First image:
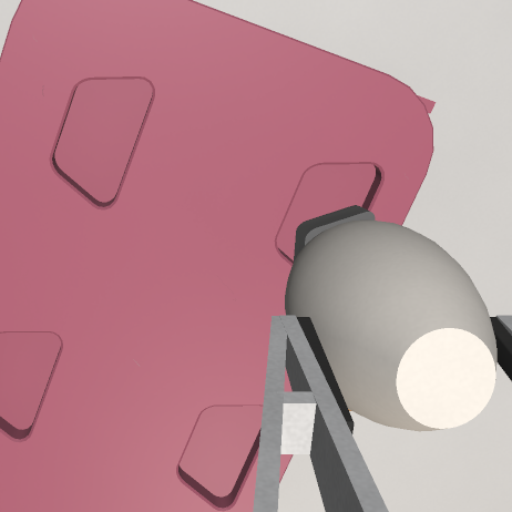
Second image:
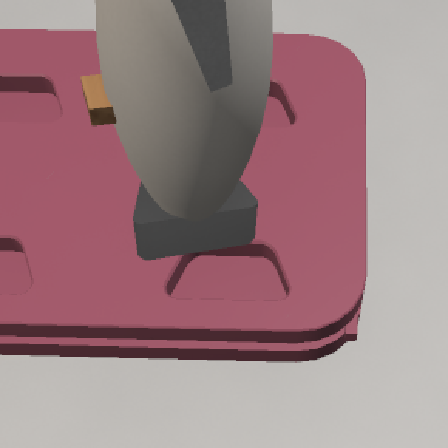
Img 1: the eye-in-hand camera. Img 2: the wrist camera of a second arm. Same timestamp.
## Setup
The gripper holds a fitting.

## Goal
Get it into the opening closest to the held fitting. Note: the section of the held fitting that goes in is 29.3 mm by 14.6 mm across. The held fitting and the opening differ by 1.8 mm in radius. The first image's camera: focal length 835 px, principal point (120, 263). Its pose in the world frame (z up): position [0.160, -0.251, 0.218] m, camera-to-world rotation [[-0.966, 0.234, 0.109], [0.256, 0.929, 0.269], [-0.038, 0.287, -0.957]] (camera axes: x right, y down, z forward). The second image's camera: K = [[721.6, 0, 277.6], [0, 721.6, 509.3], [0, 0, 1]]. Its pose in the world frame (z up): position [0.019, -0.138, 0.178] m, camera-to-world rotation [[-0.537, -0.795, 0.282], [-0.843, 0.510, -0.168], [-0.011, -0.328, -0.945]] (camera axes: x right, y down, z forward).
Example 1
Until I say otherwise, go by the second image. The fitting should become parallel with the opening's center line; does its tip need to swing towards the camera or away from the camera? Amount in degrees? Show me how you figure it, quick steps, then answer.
If it were straight, the fitting would be seen about 41° from end-on
It's seen about 42° from end-on
Its back end leans 42 - 41 = 1° away from the camera, so its tip points towards the camera
Final answer: Away, 1°

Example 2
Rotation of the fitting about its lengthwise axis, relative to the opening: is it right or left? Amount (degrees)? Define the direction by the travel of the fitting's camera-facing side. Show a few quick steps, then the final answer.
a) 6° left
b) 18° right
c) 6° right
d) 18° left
Across its tip, its midline runs from (137, 238) to (244, 221)
Matched to the opening, that would run from (136, 225) to (246, 235)
So it's rolled about 18° right
Final answer: b

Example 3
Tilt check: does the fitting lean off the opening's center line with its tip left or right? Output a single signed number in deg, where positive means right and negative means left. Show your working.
Tip at (191, 230)
30 mm back along its center line: (188, 128)
If it were straight, that would be at (174, 130)
The difference has a component of 14.8 px right
At about 4.77 px/mm, that's 14.8 / 4.77 = 3.1 mm
Its back end leans asin(3.1 / 30) = 6° that way, so its tip points left
Final answer: -6

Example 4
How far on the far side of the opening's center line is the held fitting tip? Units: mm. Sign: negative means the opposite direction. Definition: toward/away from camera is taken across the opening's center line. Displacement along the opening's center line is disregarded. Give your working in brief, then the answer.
The second image: tip at (191, 230), opening at (228, 269)
The first image: tip at (323, 266), opening at (324, 219)
Let g be the gap along the axis, d the offset away from the second image's camera, and s the offset to the right in the second image
s ≈ -7.9 mm
In the second image it looks 10.1 mm out along the axis: 0.61 g + 0.79 d + 0.02 s = 10.1
In the first image it looks 8.3 mm out along the axis: 0.31 g - 0.73 d - 0.61 s = 8.3
Solving: g = 14.8 mm, d = 1.5 mm
Final answer: 1.5
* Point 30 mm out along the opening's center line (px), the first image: (352, 252)
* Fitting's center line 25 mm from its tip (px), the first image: (349, 289)
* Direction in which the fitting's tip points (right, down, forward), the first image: [0.03, -0.19, 0.98]
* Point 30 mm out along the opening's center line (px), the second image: (218, 185)
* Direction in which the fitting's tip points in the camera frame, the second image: [-0.09, 0.35, 0.93]
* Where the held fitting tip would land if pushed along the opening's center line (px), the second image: (198, 268)
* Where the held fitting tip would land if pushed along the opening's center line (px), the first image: (312, 248)
